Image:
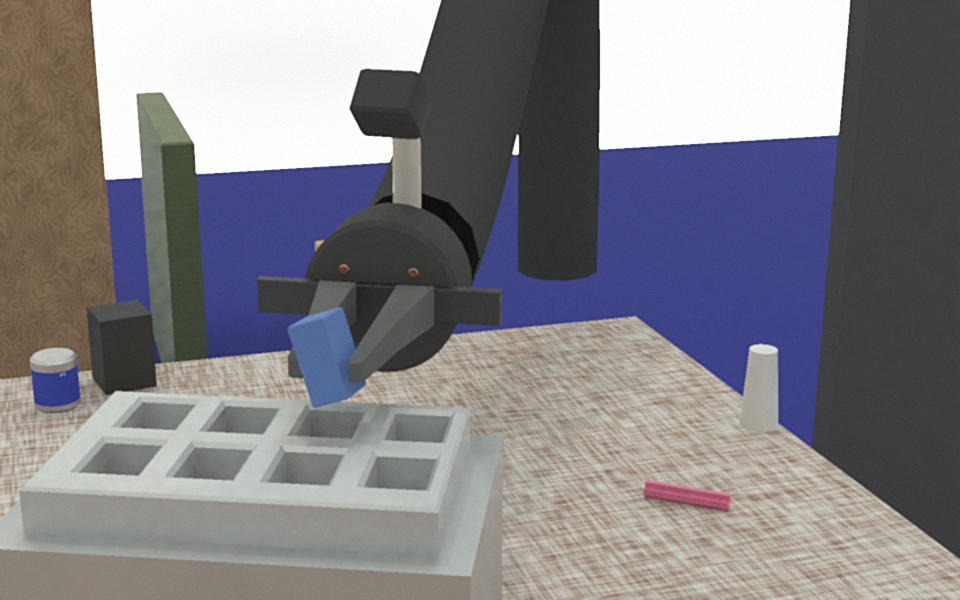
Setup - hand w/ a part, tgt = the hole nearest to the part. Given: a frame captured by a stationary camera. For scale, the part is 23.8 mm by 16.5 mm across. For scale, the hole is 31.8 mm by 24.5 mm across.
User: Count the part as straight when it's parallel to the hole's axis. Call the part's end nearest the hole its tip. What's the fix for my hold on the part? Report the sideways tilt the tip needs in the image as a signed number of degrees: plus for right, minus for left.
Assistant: -16°
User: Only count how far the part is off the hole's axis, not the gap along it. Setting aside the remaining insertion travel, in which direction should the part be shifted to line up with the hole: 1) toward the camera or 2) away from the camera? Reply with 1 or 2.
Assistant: 2
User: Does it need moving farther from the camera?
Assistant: Yes.
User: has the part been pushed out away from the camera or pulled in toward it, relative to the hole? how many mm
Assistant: pulled in toward the camera, 6.5 mm
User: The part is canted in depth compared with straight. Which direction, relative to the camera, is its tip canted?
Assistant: Toward the camera
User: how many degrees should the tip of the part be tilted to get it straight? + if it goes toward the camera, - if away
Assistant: -13°
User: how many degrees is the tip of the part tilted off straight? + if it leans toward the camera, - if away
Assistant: +13°
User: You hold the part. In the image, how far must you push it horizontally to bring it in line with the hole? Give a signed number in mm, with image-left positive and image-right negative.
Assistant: +4.9 mm
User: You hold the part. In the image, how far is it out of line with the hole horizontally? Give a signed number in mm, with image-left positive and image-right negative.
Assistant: -4.9 mm
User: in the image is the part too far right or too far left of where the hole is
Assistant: too far right
